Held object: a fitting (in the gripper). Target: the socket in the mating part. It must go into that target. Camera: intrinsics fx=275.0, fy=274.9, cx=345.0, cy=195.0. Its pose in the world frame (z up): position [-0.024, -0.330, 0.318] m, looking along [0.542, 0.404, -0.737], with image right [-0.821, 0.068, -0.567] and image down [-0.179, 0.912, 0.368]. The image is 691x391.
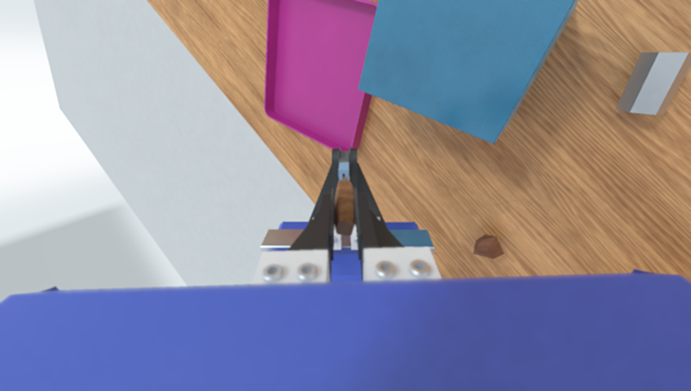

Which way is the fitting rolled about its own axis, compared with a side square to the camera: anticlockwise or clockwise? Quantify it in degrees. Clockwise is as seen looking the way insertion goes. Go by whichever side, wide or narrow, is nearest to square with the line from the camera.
13° clockwise
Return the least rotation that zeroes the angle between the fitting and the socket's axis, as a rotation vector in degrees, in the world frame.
[0, 3, 0]
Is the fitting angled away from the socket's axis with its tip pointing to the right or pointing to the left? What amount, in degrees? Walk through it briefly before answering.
Tip at (343, 179)
30 mm back along its center line: (344, 215)
If it were straight, that would be at (340, 215)
The difference has a component of 4.0 px to the right
At about 2.54 px/mm, that's 4.0 / 2.54 = 1.6 mm
Its back end leans asin(1.6 / 30) = 3° that way, so its tip points to the left
Answer: 3° left
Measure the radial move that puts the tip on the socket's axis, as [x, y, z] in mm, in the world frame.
[0.0, -0.1, 0.0]
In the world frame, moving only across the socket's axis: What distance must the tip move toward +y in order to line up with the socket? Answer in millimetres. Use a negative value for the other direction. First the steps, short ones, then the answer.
Move to the right ≈ 0.0 mm, along [-0.83, 0.15, -0.54]
Move away from the viewer ≈ -0.1 mm, along [0.20, 0.98, -0.04]
y: 0.0 × 0.15 + -0.1 × 0.98 = -0.1 mm
Answer: -0.1
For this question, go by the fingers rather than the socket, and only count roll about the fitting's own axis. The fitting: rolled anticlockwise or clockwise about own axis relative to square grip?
Clockwise
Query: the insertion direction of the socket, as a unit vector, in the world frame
[0.53, -0.14, -0.84]
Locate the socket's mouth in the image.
(343, 178)
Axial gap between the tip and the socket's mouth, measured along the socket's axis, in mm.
0.2 mm
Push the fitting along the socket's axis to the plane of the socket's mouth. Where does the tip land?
(343, 179)
